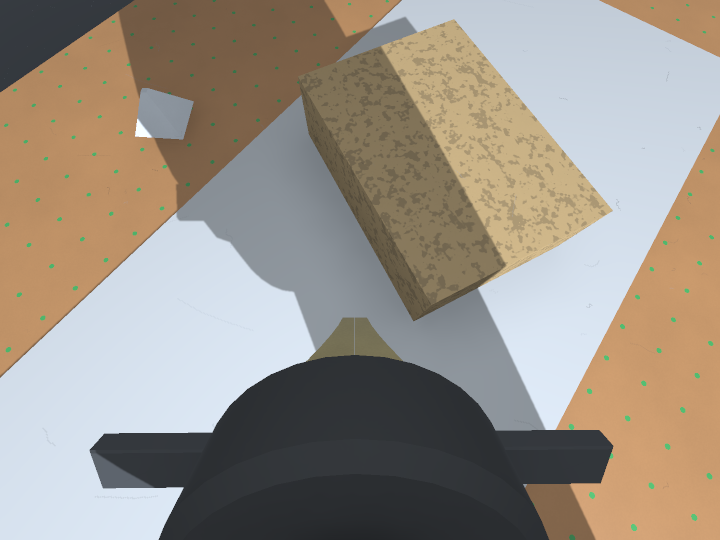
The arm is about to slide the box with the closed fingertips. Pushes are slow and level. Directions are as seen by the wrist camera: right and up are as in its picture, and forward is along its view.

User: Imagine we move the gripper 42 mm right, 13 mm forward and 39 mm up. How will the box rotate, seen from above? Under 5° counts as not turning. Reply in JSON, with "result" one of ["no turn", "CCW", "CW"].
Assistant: {"result": "CCW"}

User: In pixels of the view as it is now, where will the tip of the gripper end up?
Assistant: (440, 243)
